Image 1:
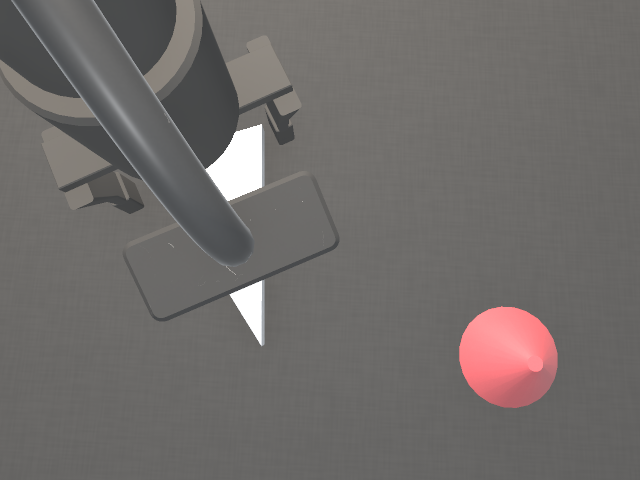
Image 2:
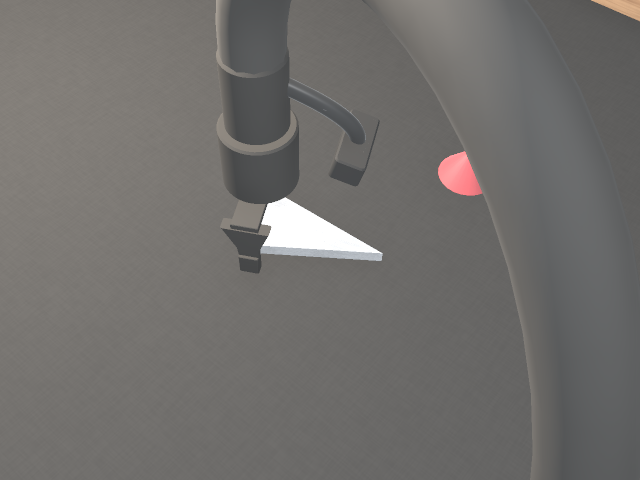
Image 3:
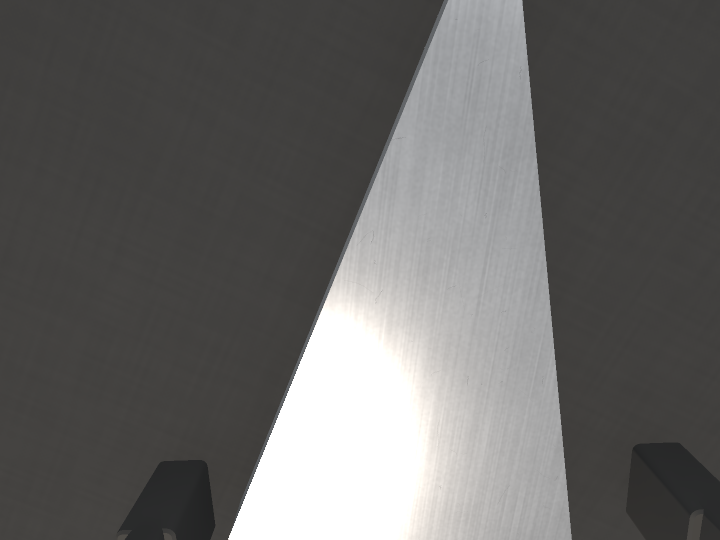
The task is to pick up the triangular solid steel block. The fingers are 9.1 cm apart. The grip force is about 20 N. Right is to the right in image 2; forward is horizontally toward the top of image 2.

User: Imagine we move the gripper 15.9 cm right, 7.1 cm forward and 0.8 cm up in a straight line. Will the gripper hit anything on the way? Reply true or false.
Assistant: true
